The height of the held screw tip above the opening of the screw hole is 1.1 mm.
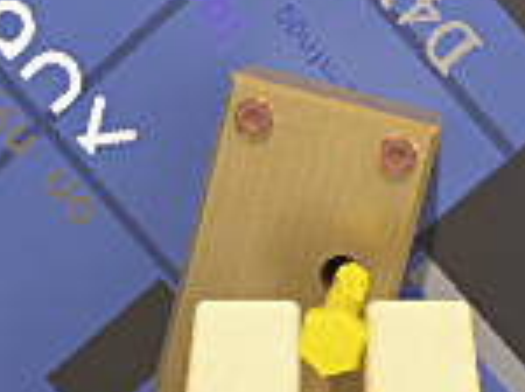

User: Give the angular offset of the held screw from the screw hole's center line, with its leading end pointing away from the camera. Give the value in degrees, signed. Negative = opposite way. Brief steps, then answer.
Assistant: Leading end at x=351, y=279
30 mm back along its center line: x=332, y=341
If it were straight, that would be at x=332, y=341
The difference has a component of 0.0 px toward the camera
At about 7.93 px/mm, that's 0.0 / 7.93 = 0.0 mm
Its back end leans asin(0.0 / 30) = 0° that way
Answer: 0
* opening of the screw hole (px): x=340, y=276
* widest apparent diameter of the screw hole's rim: 42 px
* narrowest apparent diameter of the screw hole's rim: 40 px
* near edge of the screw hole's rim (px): x=347, y=256
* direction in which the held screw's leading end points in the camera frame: [0.10, -0.05, 0.99]
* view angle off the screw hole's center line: 15°
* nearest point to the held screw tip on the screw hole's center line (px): x=340, y=277
